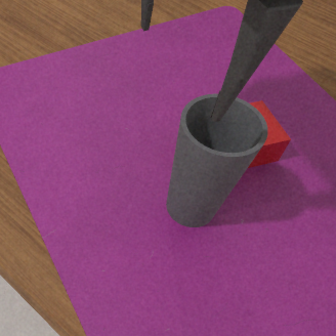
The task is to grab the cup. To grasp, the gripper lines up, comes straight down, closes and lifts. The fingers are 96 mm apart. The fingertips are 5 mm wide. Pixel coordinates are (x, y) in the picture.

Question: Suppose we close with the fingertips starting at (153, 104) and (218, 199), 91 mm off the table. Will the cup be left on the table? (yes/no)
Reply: yes
